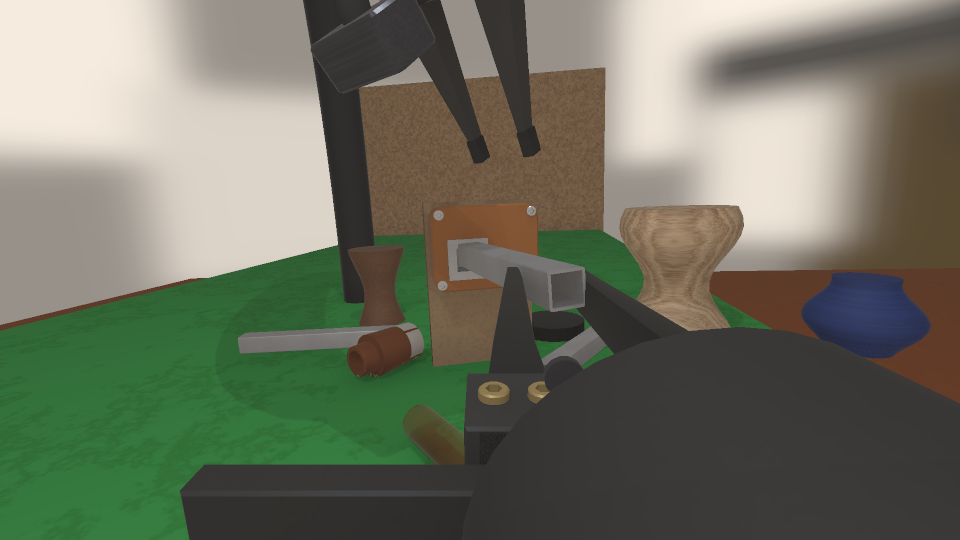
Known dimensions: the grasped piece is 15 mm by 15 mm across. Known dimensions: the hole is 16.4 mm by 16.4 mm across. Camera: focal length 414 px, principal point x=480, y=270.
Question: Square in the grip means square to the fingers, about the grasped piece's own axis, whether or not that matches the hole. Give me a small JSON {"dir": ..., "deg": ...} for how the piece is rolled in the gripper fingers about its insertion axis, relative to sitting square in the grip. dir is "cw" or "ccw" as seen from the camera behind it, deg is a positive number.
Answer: {"dir": "ccw", "deg": 5.3}
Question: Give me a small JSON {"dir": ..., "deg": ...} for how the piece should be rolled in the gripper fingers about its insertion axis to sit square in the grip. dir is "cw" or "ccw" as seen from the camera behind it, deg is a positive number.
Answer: {"dir": "cw", "deg": 5.3}
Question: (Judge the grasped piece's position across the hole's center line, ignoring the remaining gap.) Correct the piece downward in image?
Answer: Yes
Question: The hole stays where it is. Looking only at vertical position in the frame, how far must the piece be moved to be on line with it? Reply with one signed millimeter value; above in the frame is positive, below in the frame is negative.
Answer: -4.4 mm
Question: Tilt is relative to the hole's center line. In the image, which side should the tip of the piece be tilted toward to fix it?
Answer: Right
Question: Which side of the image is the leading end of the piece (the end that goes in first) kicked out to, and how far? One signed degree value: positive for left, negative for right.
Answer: 5.2°
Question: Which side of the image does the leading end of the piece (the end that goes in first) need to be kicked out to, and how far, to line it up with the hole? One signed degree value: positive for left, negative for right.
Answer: -5.2°
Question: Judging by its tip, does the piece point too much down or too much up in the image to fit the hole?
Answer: down
